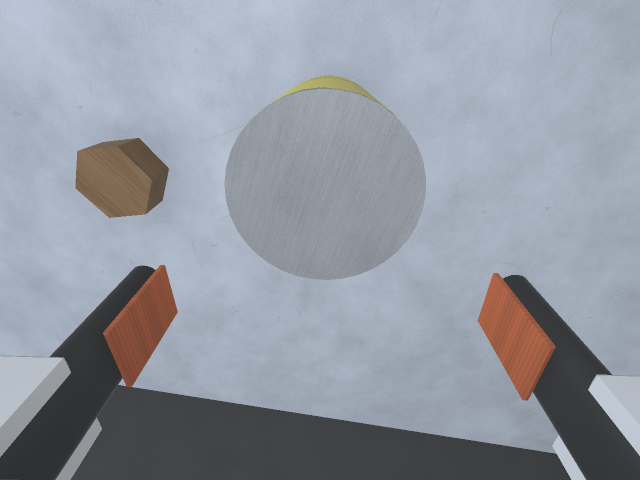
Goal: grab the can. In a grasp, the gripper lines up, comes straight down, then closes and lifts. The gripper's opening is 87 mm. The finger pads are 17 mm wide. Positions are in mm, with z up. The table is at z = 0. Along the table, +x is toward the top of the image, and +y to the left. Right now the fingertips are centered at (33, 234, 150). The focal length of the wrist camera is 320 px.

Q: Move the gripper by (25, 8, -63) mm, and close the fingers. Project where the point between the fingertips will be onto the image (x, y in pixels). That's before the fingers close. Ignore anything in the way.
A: (310, 148)

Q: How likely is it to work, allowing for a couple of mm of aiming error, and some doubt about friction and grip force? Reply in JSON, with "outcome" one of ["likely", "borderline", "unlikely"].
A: {"outcome": "borderline"}

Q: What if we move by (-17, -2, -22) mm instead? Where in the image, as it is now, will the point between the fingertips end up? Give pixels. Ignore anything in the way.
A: (331, 292)

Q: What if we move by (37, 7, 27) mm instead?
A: (282, 207)
